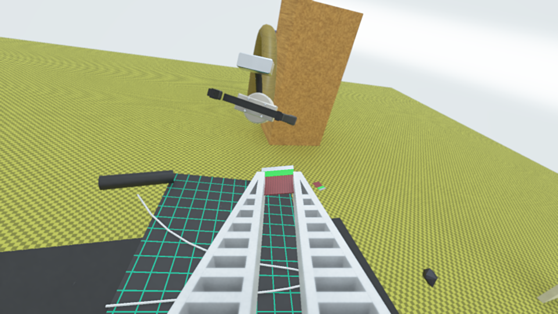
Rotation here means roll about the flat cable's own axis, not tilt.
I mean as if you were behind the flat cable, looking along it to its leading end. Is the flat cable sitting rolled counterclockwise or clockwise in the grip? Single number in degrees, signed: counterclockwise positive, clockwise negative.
5.6
